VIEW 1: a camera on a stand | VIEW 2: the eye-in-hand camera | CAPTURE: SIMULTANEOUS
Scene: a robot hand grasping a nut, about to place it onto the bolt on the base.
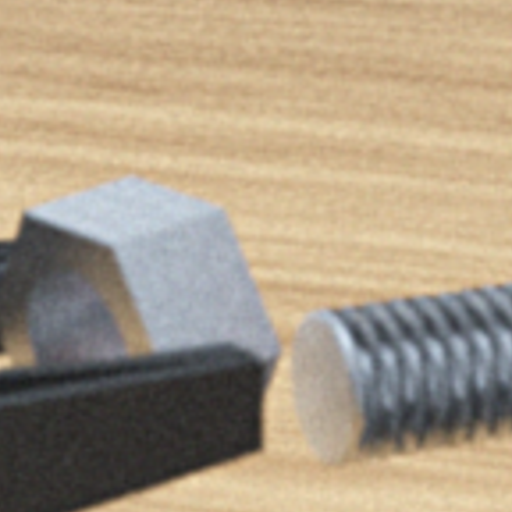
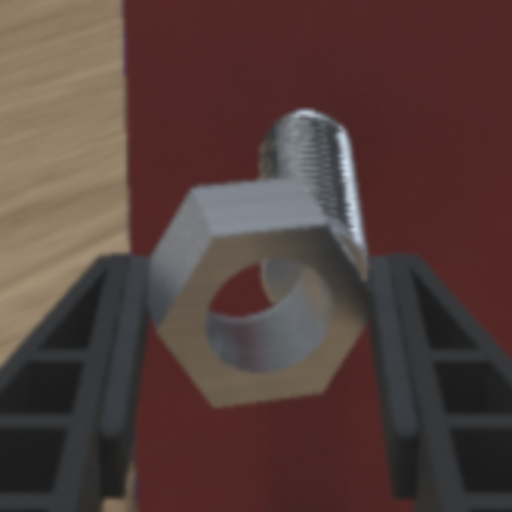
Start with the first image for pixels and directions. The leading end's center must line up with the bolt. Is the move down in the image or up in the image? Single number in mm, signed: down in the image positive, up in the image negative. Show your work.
Leading end at (192, 314), bolt at (321, 389)
Gap along the axis ≈ 7.0 mm
Pushed straight on, it lands at (278, 302)
Its miss has a component of 92.4 px up in the image
Scale that way ≈ 13.63 px/mm
Offset = 92.4 / 13.63 = 6.8 mm
Answer: 6.8
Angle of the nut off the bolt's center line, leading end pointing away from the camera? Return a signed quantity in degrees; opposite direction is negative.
11
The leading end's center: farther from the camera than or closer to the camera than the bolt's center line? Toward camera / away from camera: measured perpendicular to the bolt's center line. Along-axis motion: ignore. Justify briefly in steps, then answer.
The first image: leading end at (192, 314), bolt at (321, 389)
The second image: leading end at (245, 264), bolt at (314, 273)
Let g be the gap along the axis, d the offset away from the first image's camera, and s the offset downward in the first image
s ≈ -6.8 mm
In the first image it looks 8.5 mm out along the axis: 0.92 g + 0.4 d = 8.5
In the second image it looks -7.0 mm across the axis (right is positive): -0.96 d + 0.27 s = -7.0
Solving: g = 6.9 mm, d = 5.4 mm
Answer: farther
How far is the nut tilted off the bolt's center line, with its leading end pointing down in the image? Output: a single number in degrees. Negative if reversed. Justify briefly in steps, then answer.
Leading end at (192, 314)
10 mm back along its center line: (81, 353)
If it were straight, that would be at (64, 332)
The difference has a component of 22.8 px down in the image
At about 13.87 px/mm, that's 22.8 / 13.87 = 1.6 mm
Its back end leans asin(1.6 / 10) = 9° that way, so its leading end points up in the image
Answer: -9
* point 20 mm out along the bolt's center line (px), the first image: (64, 428)
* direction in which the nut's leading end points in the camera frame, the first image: [0.77, -0.28, 0.58]
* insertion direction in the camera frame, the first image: [0.90, -0.14, 0.41]
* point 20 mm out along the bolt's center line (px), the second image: (322, 366)
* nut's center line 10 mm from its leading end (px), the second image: (269, 316)
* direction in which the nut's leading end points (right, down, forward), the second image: [-0.24, -0.39, 0.89]
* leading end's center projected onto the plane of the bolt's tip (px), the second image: (245, 235)
